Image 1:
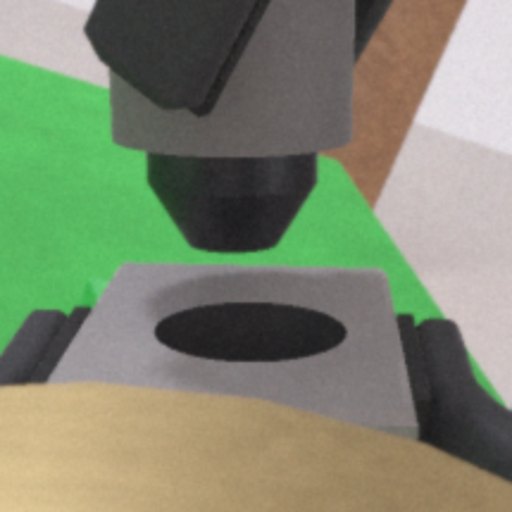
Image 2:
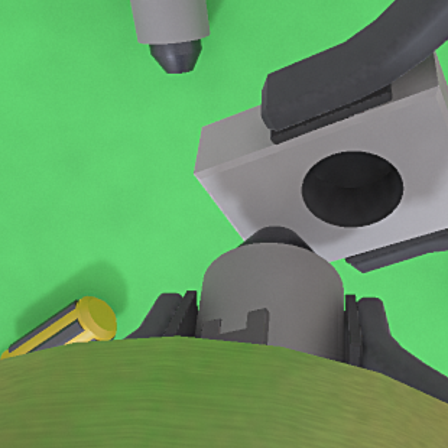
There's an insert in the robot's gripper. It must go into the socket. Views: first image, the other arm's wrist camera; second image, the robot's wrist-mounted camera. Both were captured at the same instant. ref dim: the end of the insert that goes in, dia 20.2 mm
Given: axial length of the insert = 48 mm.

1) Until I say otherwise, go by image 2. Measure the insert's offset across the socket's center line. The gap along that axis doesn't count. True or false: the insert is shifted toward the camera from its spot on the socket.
False

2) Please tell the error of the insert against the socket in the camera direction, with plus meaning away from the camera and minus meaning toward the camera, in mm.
+10.7 mm

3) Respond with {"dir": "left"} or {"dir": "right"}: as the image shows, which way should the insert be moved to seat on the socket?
{"dir": "right"}

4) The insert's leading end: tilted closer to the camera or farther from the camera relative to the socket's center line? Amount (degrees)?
closer, 1 degree
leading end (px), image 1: (233, 242)
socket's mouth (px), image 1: (250, 329)
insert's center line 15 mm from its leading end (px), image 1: (232, 116)
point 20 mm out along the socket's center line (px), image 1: (251, 141)
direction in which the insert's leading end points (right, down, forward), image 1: [-0.01, 0.95, 0.31]
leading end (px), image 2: (276, 244)
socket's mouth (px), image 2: (352, 191)
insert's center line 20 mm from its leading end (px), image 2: (271, 321)
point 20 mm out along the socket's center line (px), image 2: (354, 265)
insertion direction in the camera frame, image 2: [0.01, -0.78, 0.63]
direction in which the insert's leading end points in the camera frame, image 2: [0.02, -0.79, 0.62]
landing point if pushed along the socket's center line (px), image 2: (277, 227)
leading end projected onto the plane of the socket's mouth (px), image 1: (233, 282)
